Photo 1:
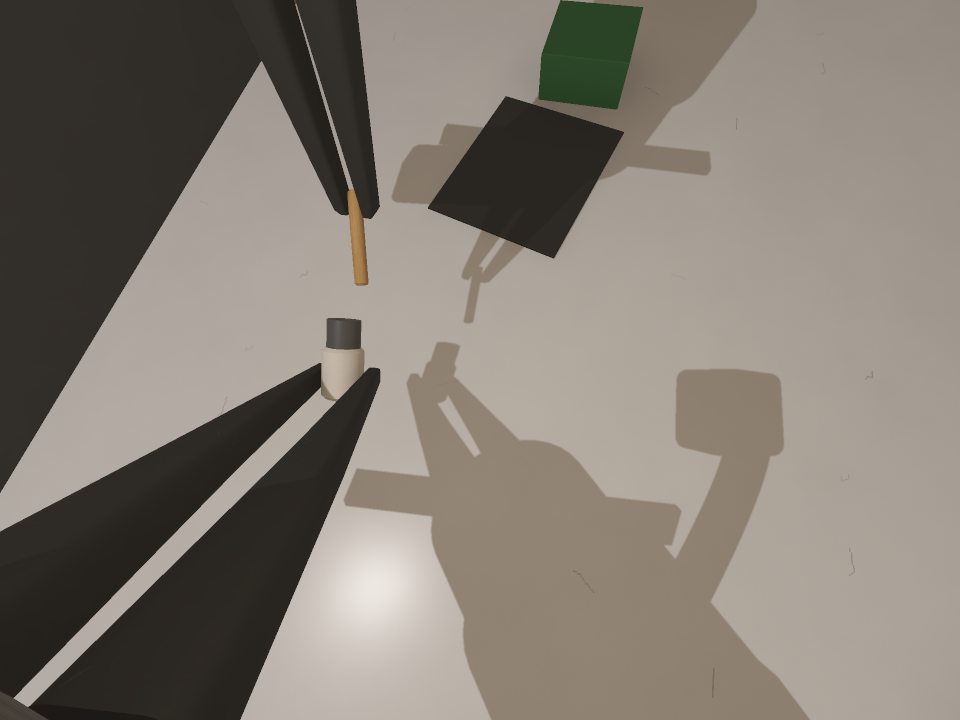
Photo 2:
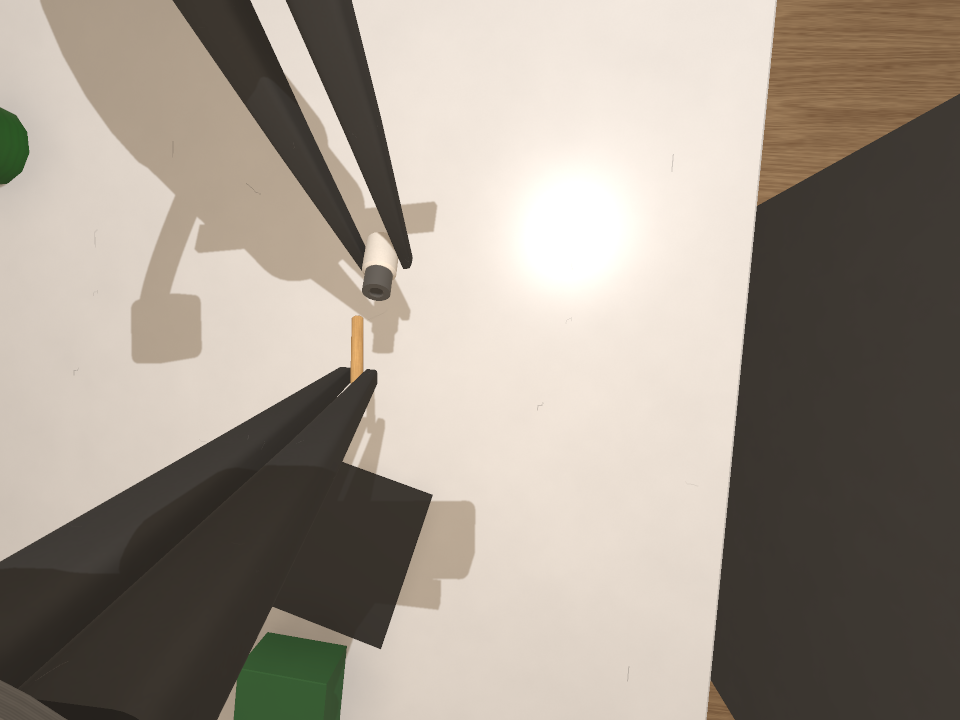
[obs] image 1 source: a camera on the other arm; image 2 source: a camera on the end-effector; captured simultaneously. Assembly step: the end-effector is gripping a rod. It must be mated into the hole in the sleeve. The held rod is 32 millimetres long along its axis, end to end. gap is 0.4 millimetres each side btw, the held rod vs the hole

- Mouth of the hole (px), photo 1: [344, 319]
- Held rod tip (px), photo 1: [361, 285]
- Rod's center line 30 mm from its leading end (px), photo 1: [354, 197]
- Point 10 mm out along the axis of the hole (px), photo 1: [345, 292]
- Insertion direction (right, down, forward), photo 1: [-0.08, 0.98, 0.17]
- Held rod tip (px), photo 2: [357, 317]
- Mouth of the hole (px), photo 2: [376, 292]
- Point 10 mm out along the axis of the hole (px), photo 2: [373, 311]
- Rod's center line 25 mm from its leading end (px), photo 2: [356, 370]
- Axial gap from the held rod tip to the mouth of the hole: 13.0 mm
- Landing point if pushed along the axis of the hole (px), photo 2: [361, 292]
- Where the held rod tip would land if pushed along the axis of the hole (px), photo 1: [360, 321]
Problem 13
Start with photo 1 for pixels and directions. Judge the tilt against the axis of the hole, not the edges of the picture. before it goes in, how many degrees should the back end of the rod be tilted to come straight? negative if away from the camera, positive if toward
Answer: +4°
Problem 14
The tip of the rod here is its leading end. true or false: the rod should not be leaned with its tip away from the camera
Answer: false
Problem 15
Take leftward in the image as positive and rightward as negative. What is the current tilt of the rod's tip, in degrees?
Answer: -6°
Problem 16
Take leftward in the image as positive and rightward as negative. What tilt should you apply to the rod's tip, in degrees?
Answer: 6°
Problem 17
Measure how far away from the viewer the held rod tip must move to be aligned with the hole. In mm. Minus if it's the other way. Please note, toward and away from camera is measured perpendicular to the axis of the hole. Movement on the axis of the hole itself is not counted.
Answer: 2.9
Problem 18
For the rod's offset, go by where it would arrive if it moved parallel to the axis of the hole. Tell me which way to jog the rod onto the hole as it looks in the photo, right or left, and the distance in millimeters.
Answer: Left, 5.7 millimeters
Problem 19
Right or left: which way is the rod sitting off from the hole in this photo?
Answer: right
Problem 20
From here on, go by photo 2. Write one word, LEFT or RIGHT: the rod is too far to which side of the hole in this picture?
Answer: LEFT
